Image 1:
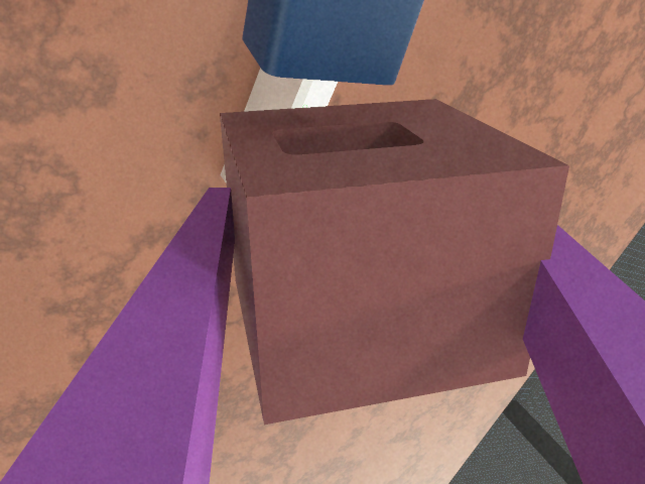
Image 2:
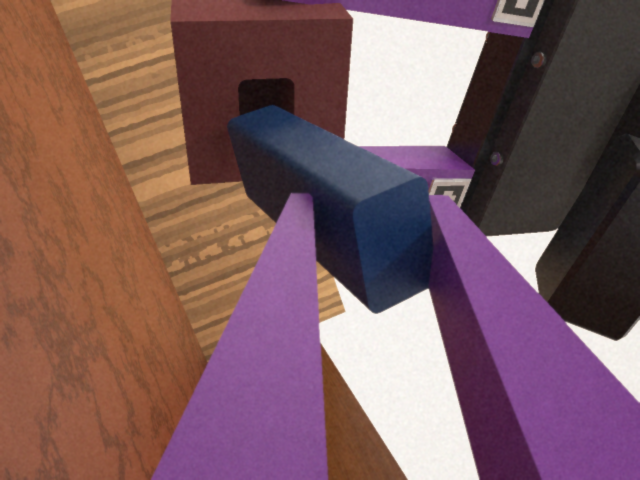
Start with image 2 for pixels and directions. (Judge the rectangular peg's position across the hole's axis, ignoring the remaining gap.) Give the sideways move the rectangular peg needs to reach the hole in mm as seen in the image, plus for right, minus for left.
+3 mm
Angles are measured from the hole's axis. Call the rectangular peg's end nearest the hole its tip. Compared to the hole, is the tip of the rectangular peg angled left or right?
Left.
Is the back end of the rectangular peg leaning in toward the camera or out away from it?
toward
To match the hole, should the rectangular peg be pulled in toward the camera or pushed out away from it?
Pulled in
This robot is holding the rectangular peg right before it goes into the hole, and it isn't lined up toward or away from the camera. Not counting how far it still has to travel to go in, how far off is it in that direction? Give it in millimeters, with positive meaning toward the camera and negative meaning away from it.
-3 mm
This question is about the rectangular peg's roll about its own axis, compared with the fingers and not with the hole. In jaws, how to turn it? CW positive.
+13.9°
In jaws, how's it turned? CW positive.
-13.9°
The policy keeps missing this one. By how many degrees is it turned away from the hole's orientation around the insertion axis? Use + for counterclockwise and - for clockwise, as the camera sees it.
10.2°
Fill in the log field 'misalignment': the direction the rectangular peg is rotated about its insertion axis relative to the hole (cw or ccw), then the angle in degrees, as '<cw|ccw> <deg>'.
ccw 10.2
